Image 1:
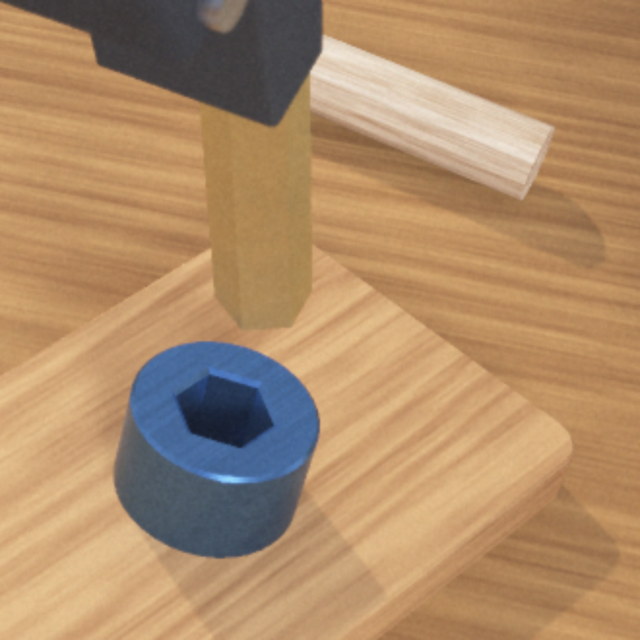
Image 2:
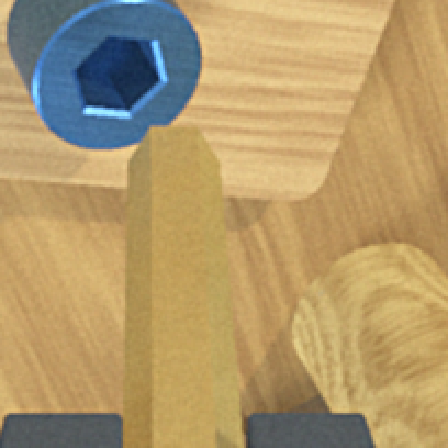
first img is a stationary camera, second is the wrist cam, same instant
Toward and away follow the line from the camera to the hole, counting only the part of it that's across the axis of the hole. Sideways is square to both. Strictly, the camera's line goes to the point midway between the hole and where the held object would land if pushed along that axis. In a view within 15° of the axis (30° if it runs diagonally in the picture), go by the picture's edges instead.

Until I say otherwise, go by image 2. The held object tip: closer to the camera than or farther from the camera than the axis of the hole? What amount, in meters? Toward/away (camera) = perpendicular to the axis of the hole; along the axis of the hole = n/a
0.001 m farther
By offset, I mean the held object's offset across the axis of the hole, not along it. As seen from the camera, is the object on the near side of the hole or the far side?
far
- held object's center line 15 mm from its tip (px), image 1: (259,208)
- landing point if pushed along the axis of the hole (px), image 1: (233,405)
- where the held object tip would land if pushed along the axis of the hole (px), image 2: (126,80)
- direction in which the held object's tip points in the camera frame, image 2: [0.00, -0.37, 0.93]
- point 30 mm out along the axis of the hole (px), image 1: (285,184)
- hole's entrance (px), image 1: (225,407)
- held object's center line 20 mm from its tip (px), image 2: (177,272)
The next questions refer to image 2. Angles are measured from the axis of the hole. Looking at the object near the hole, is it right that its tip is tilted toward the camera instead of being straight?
No
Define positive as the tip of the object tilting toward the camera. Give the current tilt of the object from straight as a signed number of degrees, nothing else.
-13
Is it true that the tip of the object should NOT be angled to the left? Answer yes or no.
no
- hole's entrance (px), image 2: (120,77)
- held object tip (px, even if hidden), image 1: (263,296)
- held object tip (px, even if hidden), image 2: (173,159)
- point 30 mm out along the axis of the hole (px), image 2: (218,242)
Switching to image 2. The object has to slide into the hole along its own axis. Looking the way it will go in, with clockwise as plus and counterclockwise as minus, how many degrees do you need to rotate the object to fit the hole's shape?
+17°
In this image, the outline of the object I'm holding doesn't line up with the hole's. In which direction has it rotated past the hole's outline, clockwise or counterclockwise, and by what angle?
Counterclockwise, 17°.
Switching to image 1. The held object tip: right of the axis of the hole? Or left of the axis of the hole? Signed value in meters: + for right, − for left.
0.001
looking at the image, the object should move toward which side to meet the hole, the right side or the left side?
the left side
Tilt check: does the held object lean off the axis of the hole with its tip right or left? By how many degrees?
9 degrees right
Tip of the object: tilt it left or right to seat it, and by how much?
Left by 9°
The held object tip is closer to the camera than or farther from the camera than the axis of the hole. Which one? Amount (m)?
0.001 m farther
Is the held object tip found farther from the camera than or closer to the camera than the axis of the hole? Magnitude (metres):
0.001 m farther
